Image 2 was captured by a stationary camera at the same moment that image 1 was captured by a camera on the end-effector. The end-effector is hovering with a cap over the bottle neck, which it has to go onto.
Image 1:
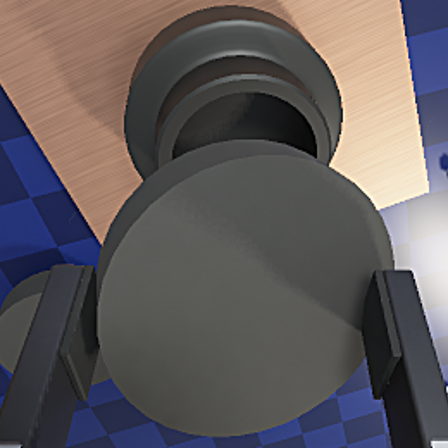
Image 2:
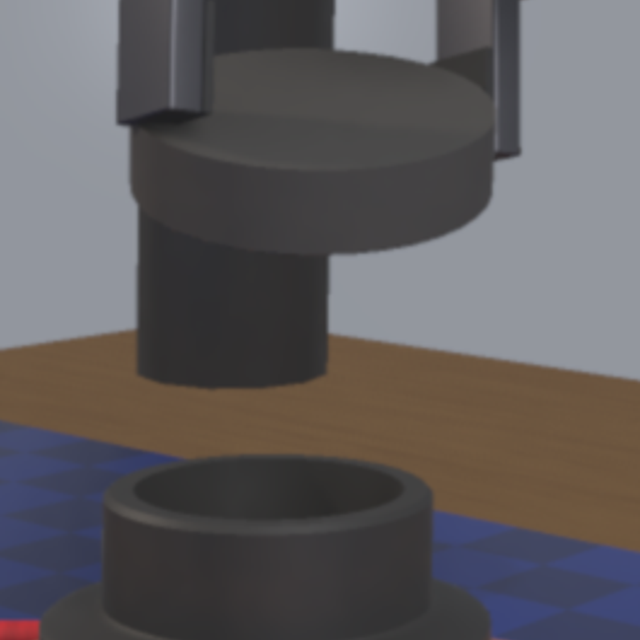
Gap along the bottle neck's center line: 50 mm
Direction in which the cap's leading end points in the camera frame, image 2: [-0.05, 0.94, 0.34]
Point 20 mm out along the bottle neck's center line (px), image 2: (271, 368)
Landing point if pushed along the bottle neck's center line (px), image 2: (308, 480)
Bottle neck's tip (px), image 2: (269, 487)
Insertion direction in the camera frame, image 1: [-0.18, -0.49, 0.85]

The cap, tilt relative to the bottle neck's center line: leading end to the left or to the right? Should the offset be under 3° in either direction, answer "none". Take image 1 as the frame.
Left

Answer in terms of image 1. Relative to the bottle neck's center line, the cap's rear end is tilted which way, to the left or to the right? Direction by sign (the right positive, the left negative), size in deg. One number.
11
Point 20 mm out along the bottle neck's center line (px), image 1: (256, 195)
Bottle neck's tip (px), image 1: (246, 161)

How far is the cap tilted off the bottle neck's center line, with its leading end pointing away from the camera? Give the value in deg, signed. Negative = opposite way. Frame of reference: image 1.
12

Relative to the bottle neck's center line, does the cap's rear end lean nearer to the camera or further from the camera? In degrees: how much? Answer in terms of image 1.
Nearer, 12°
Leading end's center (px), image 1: (240, 272)
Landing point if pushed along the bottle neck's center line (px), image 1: (219, 163)
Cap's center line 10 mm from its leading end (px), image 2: (313, 129)
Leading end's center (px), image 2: (312, 185)
